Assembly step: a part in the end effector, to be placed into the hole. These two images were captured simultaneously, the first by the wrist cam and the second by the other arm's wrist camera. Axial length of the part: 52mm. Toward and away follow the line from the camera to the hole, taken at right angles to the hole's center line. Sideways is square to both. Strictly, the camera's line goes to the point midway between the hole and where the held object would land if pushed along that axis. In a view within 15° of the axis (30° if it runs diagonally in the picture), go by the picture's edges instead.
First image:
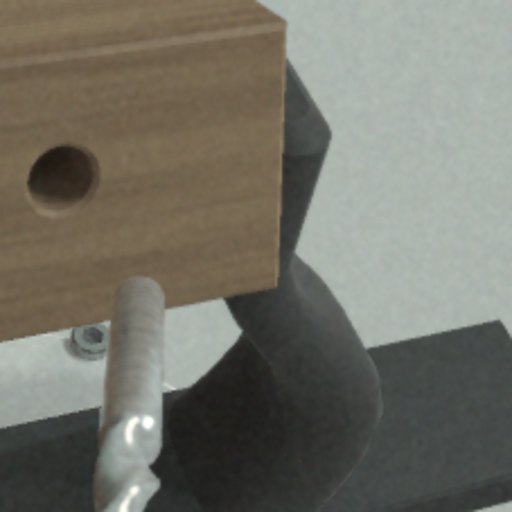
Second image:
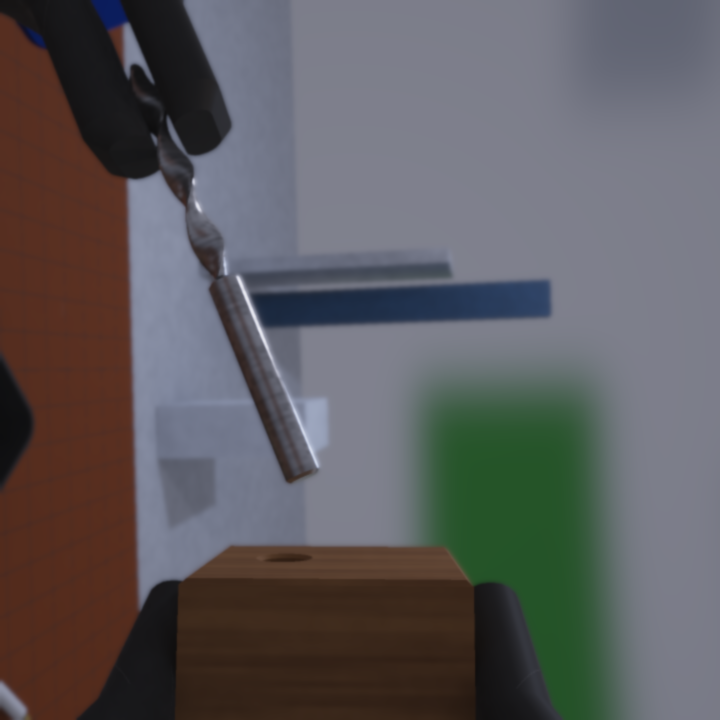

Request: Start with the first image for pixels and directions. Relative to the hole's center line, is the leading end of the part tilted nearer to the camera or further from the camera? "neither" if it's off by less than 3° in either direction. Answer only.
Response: Further
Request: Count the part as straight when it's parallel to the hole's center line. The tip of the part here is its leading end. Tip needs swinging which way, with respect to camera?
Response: Toward the camera.
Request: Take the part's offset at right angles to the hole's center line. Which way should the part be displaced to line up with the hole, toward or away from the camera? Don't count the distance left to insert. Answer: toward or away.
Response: toward
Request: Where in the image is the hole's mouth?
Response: x=62, y=180
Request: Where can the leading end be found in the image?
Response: x=138, y=299
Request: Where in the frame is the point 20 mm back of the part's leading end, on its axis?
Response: x=130, y=420
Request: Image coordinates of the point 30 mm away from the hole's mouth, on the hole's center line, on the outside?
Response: x=234, y=376
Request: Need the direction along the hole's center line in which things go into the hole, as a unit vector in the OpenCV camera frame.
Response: [-0.39, -0.30, 0.87]
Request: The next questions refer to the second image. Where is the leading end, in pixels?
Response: x=304, y=478
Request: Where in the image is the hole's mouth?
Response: x=284, y=557
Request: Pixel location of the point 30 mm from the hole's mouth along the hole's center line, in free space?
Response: x=287, y=286
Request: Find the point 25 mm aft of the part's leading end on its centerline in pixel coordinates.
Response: x=217, y=267
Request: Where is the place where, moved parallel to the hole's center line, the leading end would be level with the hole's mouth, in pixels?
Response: x=303, y=567
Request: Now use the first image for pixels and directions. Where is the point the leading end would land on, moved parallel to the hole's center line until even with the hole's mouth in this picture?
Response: x=95, y=247
